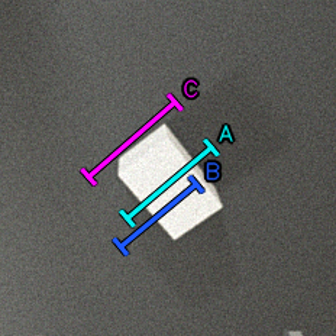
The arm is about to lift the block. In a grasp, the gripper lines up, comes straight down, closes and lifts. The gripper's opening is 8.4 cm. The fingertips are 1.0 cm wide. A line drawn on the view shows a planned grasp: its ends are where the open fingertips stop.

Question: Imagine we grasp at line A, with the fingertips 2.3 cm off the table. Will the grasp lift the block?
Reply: Yes
